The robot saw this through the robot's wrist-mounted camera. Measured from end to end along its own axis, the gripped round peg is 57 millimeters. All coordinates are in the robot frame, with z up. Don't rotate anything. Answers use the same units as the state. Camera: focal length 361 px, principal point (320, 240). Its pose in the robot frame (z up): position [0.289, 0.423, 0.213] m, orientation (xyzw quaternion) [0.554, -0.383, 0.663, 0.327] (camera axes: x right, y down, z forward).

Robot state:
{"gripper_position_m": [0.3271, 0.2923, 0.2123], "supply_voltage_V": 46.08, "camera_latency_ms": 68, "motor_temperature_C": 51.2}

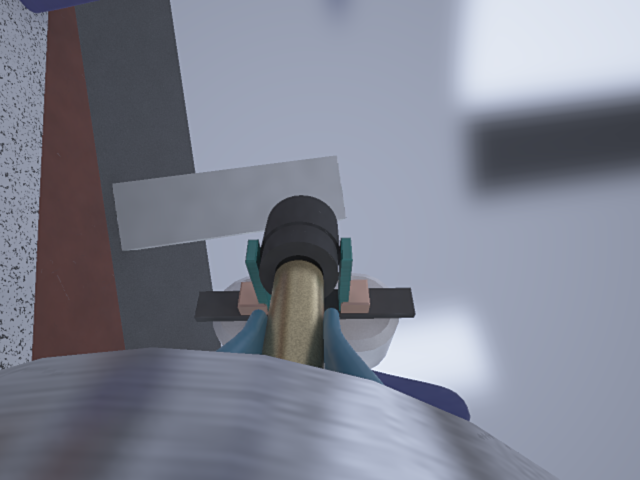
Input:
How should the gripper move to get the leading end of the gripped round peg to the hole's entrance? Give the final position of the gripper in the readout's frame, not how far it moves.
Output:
[0.3289, 0.2915, 0.2125]
